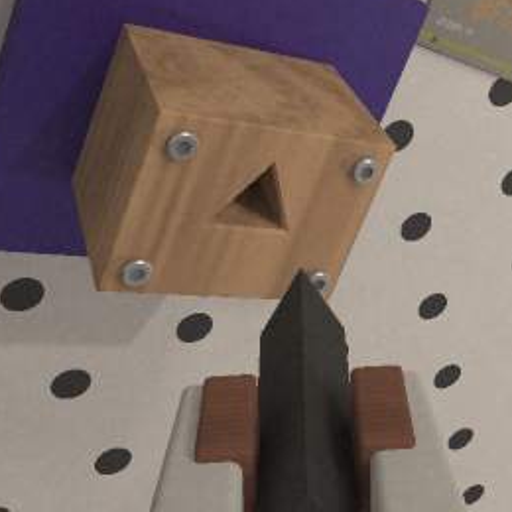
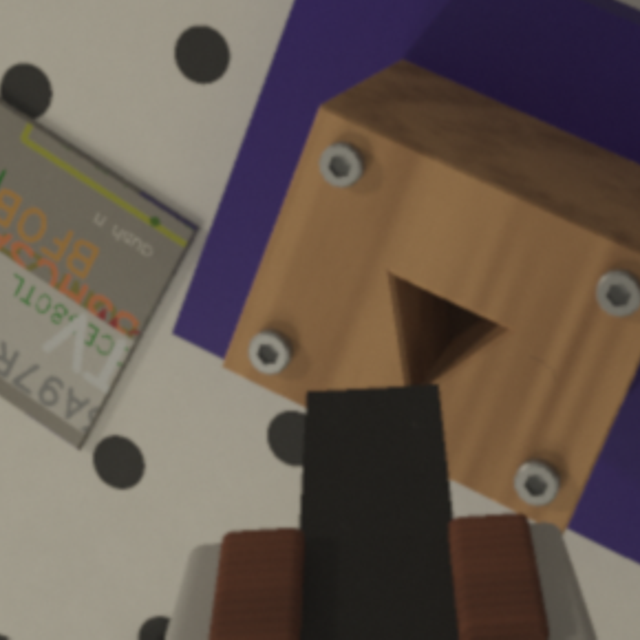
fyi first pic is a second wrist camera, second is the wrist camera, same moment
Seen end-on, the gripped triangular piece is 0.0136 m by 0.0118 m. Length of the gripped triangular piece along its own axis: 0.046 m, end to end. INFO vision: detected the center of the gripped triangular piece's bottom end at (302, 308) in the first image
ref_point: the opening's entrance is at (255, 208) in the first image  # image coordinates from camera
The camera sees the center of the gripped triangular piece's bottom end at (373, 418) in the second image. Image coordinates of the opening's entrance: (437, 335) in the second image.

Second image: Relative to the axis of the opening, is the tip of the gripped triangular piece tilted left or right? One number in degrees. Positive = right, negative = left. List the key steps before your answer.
Tip at (373, 418)
30 mm back along its center line: (379, 622)
If it were straight, that would be at (265, 564)
The difference has a component of 106.0 px right
At about 11.44 px/mm, that's 106.0 / 11.44 = 9.3 mm
Its back end leans asin(9.3 / 30) = 18° that way, so its tip points left
=> -18

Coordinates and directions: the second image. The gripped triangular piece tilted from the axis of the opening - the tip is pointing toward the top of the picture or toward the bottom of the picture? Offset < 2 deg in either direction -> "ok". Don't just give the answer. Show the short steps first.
Tip at (373, 418)
30 mm back along its center line: (379, 622)
If it were straight, that would be at (265, 564)
The difference has a component of 57.1 px toward the bottom of the picture
At about 11.26 px/mm, that's 57.1 / 11.26 = 5.1 mm
Its back end leans asin(5.1 / 30) = 10° that way, so its tip points toward the top of the picture
=> up

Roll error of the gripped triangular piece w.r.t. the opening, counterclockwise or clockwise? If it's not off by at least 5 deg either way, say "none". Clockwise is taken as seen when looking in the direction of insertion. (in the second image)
counterclockwise

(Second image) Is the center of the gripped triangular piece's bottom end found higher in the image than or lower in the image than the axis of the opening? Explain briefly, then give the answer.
Tip at (373, 418), opening at (437, 335)
Gap along the axis ≈ 27.1 mm
Pushed straight in, it lands at (440, 329)
Its miss has a component of 6.6 px toward the top of the picture
Scale that way ≈ 7.84 px/mm
Offset = 6.6 / 7.84 = 0.8 mm
=> higher
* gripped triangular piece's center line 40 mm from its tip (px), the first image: (307, 501)
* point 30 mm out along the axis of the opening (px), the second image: (361, 437)
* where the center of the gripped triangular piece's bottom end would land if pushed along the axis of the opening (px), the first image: (254, 212)

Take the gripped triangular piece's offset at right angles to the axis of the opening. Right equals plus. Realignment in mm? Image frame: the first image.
0.6 mm

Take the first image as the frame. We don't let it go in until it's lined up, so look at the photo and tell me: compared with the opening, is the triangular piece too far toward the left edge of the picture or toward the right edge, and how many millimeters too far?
Toward the left edge, 0.6 mm

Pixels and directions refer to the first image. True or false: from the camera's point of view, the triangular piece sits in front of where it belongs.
False

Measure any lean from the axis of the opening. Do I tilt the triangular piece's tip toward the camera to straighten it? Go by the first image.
Yes.

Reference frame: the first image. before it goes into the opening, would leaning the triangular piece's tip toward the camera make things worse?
no
